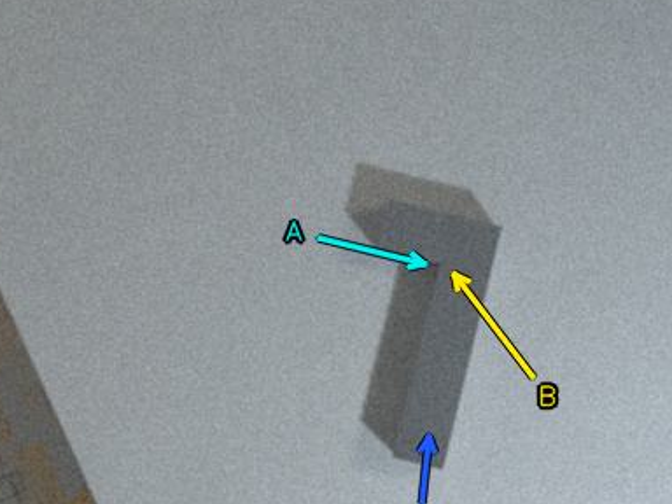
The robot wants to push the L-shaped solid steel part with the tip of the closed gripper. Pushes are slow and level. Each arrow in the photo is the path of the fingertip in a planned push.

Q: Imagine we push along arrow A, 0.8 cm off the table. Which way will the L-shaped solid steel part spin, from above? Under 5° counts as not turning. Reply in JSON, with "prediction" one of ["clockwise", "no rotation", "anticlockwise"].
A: {"prediction": "clockwise"}
